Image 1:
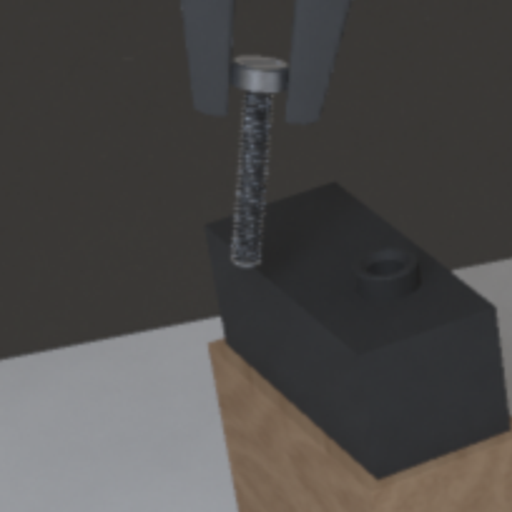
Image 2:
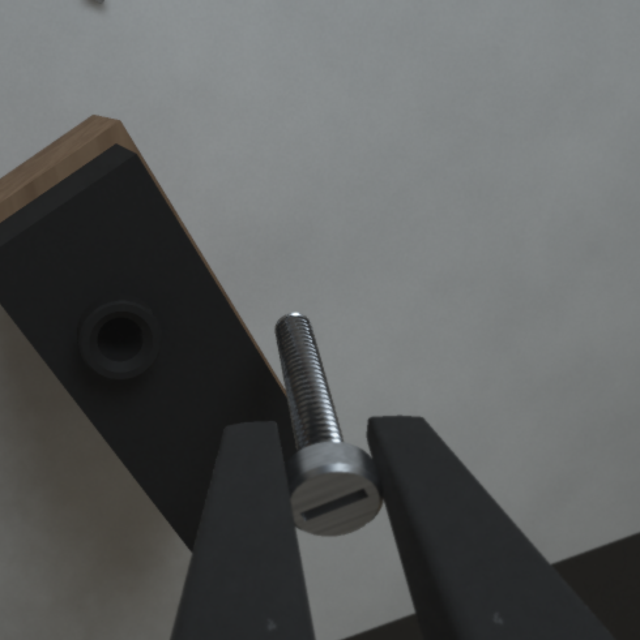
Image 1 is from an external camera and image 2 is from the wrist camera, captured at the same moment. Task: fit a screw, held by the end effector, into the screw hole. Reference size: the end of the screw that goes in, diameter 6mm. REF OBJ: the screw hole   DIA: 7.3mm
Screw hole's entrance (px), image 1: (384, 262)
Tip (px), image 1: (245, 262)
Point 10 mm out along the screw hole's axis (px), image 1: (378, 217)
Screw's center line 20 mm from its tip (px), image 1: (253, 163)
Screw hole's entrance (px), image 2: (121, 342)
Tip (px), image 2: (293, 328)
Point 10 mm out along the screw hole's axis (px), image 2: (129, 363)
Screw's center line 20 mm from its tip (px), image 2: (310, 402)
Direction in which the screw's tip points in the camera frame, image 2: [0.03, -0.58, 0.82]
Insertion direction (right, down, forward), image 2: [-0.17, -0.36, 0.92]
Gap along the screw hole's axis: 3 mm
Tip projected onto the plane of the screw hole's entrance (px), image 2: (287, 323)
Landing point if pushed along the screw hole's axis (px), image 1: (248, 275)

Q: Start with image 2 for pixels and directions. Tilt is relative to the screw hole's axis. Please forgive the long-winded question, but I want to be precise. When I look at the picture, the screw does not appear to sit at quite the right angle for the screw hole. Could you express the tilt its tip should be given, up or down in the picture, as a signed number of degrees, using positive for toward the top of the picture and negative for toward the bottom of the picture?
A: -13°

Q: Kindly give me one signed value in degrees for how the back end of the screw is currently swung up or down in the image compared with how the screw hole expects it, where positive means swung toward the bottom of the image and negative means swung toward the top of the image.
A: +13°

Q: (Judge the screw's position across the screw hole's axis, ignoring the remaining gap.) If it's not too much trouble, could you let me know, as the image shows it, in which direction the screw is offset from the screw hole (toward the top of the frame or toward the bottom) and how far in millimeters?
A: Toward the top of the frame, 2 mm
